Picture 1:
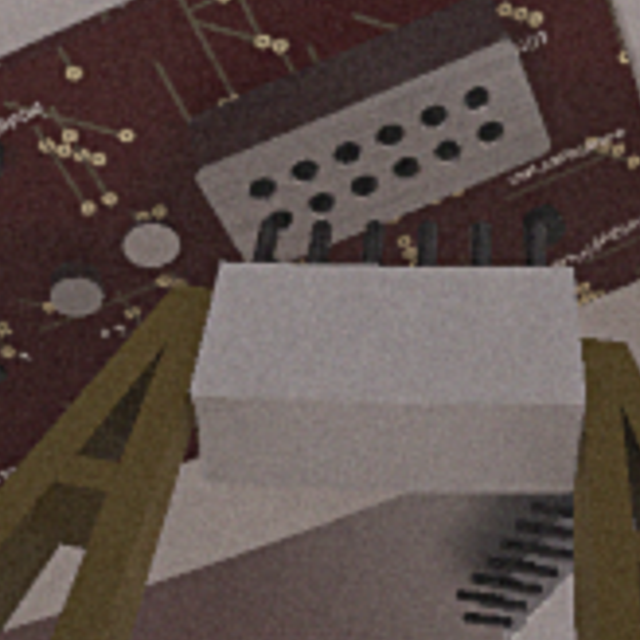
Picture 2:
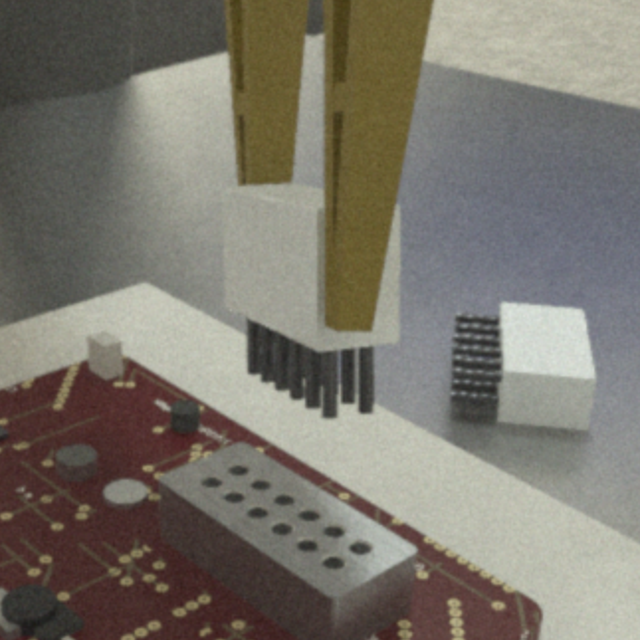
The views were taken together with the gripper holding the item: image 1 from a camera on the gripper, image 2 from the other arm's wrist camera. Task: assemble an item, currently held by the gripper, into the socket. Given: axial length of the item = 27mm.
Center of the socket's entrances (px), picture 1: (377, 162)
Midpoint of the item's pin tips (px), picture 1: (401, 249)
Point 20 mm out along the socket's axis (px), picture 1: (415, 283)
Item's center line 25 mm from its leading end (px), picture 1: (388, 435)
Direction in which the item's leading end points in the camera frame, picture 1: [0.06, -0.46, 0.89]
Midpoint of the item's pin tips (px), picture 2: (306, 391)
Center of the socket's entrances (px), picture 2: (283, 512)
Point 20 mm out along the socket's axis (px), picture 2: (288, 388)
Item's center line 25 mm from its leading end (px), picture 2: (304, 206)
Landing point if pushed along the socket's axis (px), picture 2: (301, 504)
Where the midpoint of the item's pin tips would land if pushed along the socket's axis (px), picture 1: (367, 140)
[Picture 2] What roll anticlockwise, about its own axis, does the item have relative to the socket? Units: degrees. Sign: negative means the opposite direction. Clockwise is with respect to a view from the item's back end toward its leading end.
-19
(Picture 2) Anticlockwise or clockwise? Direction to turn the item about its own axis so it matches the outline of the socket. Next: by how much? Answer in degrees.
Anticlockwise, 19 deg
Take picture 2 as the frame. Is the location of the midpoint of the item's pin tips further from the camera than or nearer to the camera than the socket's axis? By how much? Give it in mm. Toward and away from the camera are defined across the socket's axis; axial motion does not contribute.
Further, 2 mm
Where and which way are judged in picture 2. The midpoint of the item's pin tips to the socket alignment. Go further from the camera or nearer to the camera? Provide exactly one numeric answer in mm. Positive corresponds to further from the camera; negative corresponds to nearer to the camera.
-2
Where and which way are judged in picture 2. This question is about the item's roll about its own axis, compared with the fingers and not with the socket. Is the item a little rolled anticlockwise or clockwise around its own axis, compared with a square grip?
Anticlockwise
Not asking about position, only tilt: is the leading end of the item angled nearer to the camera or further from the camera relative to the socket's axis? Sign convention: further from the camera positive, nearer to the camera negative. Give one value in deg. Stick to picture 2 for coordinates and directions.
-14
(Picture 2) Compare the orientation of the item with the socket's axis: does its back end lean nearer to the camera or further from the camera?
Further
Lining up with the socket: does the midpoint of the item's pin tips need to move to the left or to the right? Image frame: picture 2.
Left
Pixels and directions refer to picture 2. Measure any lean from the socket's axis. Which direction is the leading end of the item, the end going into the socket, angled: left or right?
right
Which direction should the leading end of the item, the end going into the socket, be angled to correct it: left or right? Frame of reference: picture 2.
left
